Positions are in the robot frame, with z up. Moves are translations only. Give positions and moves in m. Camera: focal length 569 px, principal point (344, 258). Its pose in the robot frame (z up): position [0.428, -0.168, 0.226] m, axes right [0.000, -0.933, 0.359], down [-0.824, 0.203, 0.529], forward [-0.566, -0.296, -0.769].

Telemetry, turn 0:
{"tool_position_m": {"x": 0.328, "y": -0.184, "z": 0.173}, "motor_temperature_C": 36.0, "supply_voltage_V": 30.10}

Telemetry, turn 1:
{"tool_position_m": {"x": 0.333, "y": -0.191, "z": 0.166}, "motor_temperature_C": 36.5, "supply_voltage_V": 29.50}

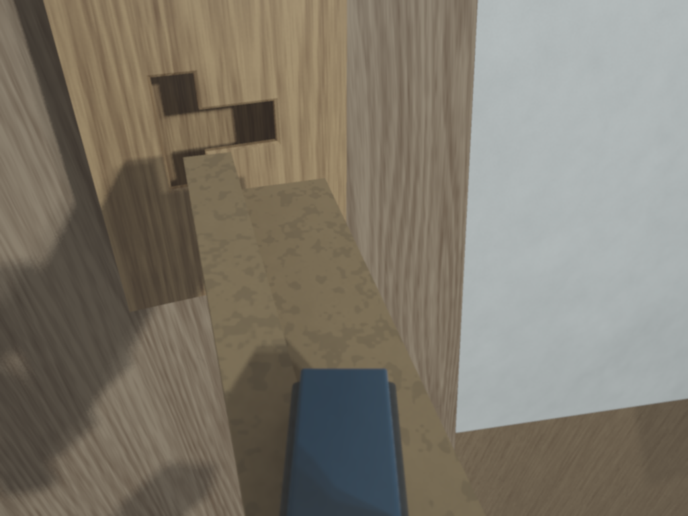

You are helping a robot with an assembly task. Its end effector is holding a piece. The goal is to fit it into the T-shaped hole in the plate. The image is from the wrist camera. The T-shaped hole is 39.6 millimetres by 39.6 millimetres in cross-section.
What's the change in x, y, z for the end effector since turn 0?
{"x": 0.005, "y": -0.007, "z": -0.007}
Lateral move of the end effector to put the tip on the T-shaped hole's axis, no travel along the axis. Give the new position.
{"x": 0.339, "y": -0.189, "z": 0.166}
